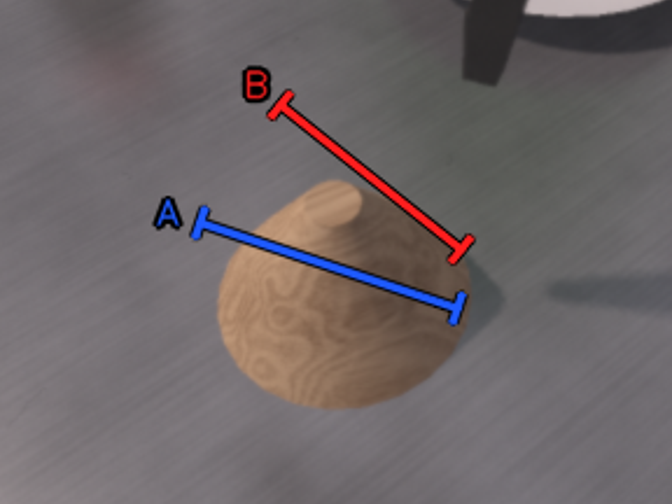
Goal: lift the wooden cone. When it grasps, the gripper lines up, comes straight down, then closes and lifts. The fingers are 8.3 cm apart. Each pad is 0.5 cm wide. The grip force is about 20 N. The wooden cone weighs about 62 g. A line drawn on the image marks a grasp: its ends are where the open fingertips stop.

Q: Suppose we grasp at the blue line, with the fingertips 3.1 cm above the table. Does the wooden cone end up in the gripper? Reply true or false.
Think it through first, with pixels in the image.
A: Open fingertips: [200, 222] and [457, 308]
Way in: clear.
The fingers overlap it by 1.7 cm from their tips.
They meet a corner or a slope.
That's too steep for friction to hold.
Answer: false
